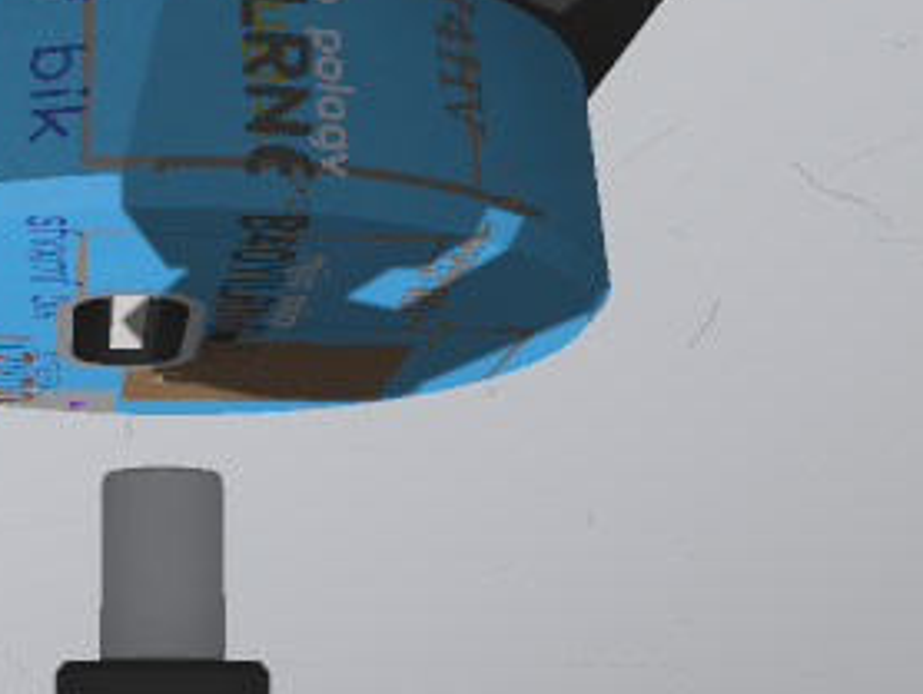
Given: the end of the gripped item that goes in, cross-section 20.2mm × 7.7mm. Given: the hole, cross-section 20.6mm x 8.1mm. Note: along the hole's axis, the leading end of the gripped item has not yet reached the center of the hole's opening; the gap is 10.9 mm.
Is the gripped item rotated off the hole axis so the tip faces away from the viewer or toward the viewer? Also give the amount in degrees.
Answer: 2° toward

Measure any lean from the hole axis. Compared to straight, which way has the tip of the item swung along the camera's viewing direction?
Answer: Toward the camera

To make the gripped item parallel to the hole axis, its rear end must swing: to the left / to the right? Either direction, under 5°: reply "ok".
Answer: ok

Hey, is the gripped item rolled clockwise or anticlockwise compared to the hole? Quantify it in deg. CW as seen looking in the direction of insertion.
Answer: 3° anticlockwise

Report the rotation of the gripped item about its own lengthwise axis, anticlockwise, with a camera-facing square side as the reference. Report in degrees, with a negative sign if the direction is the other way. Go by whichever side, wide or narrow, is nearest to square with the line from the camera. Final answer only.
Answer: 0
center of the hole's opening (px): (128, 332)
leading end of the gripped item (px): (162, 487)
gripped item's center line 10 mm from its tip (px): (162, 649)
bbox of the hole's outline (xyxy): [72, 295, 189, 365]
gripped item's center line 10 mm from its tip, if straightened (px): (162, 649)
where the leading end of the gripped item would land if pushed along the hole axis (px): (162, 324)
